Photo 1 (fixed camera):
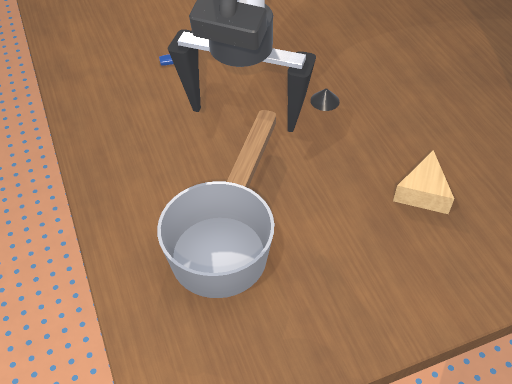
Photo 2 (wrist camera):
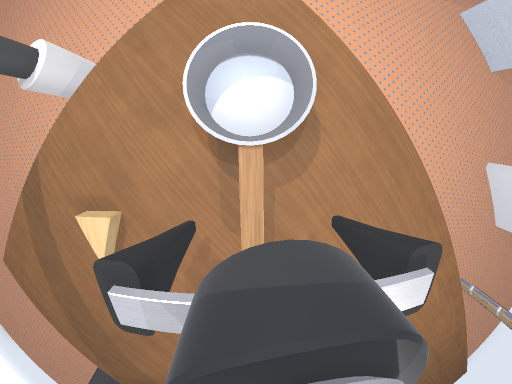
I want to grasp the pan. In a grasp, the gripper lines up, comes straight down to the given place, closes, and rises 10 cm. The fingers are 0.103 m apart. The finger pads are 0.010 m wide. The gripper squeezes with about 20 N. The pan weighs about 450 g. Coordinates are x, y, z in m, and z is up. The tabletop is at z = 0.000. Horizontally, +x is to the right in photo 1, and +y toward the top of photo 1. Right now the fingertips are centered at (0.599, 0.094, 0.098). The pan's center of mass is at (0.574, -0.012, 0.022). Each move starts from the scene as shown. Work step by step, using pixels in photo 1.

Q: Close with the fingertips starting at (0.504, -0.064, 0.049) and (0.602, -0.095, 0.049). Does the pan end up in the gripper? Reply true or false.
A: Open fingertips: (147, 264) and (244, 291)
Their height above the table: 0.049 m
Way in: clear.
The fingers overlap it by 0.007 m from their tips.
They meet a corner or a slope.
That's too steep for friction to hold.
Answer: false

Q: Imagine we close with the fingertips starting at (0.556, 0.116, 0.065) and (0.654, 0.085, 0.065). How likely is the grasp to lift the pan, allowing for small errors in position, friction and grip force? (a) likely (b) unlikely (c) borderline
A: Open fingertips: (207, 127) and (291, 145)
Their height above the table: 0.065 m
Way in: clear.
Between the pads: nothing. They close 0.013 m short of it.
Answer: b

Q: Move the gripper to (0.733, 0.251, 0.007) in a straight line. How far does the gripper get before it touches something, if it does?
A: Path of the gripper's tip: (243, 119) to (342, 88)
Height above the table: 0.098 m to 0.007 m
Nothing is in the way.
Answer: All the way

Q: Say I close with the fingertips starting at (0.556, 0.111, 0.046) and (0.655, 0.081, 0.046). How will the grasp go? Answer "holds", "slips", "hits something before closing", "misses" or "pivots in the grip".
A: Open fingertips: (208, 141) and (291, 160)
Their height above the table: 0.046 m
Way in: clear.
The fingers overlap it by 0.006 m from their tips.
Width at the pads: 0.021 m
Once gripped, the pads press on it head-on.
Weight: about 450 g
Center of mass: (220, 237), 0.113 m horizontally from the middle of where it's gripped
That's more twist than the pads can resist.
Answer: pivots in the grip

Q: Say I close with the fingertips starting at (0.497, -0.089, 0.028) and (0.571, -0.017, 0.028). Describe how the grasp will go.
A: Open fingertips: (140, 296) and (217, 238)
Their height above the table: 0.028 m
Way in: clear.
The fingers overlap it by 0.028 m from their tips.
Width at the pads: 0.007 m
Once gripped, the pads press on it about 5° from head-on.
Weight: about 450 g
Center of mass: (220, 237), 0.066 m horizontally from the middle of where it's gripped
The pads can hold that.
Answer: It's held firmly, and lifts cleanly.
